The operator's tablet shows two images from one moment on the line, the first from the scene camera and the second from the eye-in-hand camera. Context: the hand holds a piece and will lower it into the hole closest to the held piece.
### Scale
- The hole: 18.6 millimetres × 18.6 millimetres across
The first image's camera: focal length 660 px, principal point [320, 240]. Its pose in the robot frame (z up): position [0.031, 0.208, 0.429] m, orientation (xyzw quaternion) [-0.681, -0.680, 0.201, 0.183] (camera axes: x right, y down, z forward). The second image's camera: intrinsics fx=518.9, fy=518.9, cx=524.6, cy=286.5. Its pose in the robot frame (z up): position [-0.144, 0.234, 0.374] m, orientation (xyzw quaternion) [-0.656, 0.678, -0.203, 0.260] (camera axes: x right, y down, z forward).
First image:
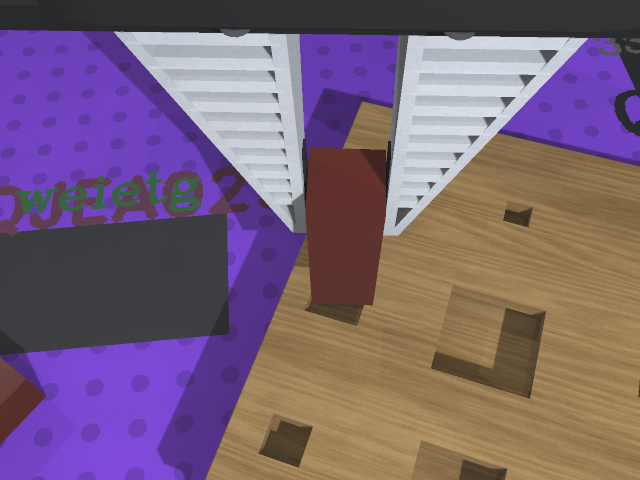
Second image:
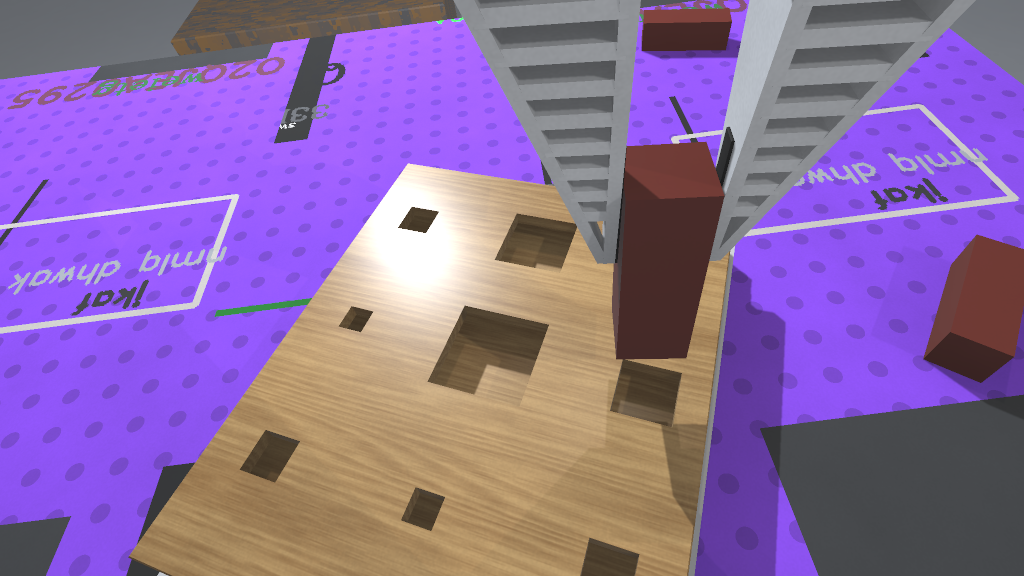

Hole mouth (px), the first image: [339, 294]
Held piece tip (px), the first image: [343, 276]
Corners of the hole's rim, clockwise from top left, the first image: [322, 264], [372, 279], [356, 326], [304, 310]
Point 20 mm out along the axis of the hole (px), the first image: [338, 266]
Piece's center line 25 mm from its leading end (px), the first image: [344, 238]
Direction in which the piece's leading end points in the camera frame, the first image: [0.02, 0.46, 0.89]
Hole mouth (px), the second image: [646, 391]
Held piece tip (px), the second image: [647, 331]
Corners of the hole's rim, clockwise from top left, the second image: [622, 359], [682, 373], [672, 427], [609, 410]
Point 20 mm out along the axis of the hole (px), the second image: [653, 358]
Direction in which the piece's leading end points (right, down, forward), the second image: [0.10, 0.67, 0.74]
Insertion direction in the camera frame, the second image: [0.09, 0.62, 0.78]
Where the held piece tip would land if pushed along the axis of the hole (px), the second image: [639, 374]
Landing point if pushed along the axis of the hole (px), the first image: [342, 310]
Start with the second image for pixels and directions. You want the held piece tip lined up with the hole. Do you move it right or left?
Right
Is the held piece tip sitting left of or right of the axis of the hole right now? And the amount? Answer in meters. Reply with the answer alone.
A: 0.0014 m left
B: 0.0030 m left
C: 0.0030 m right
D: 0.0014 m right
B
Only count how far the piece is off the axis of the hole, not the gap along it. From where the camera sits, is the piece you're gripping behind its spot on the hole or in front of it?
Behind
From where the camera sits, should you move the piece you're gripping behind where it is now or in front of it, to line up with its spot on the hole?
In front
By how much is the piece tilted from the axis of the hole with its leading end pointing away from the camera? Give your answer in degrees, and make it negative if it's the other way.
-4
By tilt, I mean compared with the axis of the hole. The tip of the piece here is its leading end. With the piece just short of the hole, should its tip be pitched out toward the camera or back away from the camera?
Back away from the camera
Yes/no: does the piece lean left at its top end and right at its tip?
yes
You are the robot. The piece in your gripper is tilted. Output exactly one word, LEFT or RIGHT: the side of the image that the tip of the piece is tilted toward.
RIGHT
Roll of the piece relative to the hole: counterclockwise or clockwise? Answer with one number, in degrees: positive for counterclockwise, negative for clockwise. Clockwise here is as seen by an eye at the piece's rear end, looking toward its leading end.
16
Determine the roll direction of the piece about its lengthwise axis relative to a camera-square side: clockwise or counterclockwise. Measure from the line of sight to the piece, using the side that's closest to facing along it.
Counterclockwise
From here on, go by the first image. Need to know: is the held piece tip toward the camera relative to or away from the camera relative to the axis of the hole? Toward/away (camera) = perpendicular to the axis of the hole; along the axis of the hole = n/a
Toward
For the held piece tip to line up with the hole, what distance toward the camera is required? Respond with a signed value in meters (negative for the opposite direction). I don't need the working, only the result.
-0.0061
